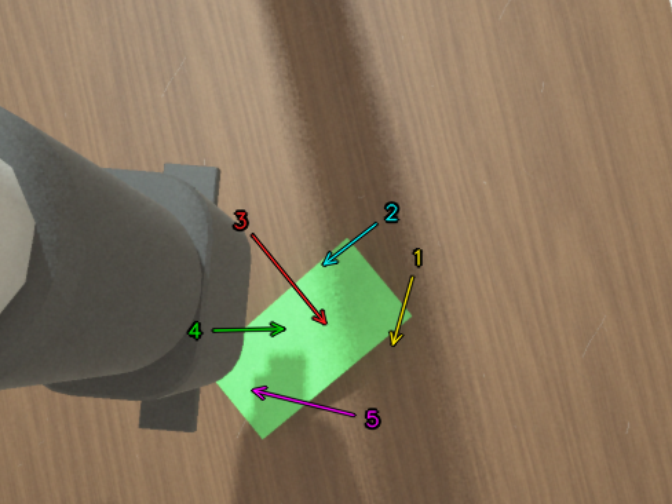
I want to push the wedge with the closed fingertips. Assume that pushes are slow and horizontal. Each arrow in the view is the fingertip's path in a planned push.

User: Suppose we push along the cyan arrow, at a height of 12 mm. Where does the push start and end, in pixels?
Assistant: From (376, 224) to (324, 264)

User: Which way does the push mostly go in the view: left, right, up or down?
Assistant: left

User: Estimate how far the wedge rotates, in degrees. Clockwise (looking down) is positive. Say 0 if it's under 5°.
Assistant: -17
